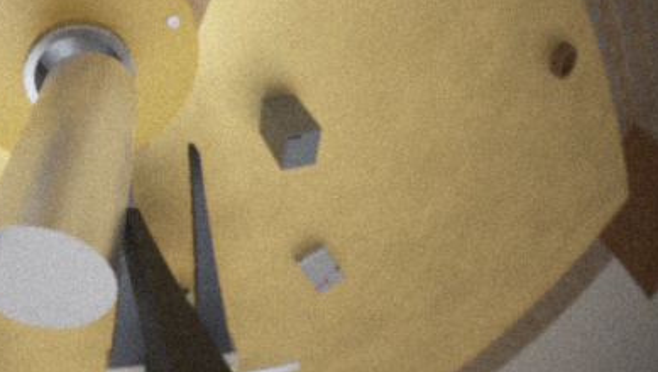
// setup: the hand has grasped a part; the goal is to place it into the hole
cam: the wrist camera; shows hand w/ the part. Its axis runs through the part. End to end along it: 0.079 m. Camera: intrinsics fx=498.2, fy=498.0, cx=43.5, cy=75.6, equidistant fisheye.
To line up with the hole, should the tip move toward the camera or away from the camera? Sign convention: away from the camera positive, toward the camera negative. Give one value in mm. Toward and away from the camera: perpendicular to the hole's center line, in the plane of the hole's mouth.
-1

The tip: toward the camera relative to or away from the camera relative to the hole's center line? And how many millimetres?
Away, 1 mm

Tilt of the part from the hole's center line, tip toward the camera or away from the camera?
Away

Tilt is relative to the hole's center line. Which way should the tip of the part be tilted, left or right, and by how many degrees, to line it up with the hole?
Left, 11 degrees

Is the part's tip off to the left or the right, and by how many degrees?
The right, 11°

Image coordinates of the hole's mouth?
(79, 78)

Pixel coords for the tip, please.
(90, 95)

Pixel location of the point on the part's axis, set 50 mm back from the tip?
(64, 192)

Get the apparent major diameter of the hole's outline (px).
91 px

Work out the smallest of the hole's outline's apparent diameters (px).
81 px

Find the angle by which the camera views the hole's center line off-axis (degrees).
28°

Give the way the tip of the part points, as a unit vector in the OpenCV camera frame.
[0.21, -0.44, 0.88]

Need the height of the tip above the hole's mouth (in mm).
11 mm

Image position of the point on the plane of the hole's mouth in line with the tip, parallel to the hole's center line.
(88, 80)
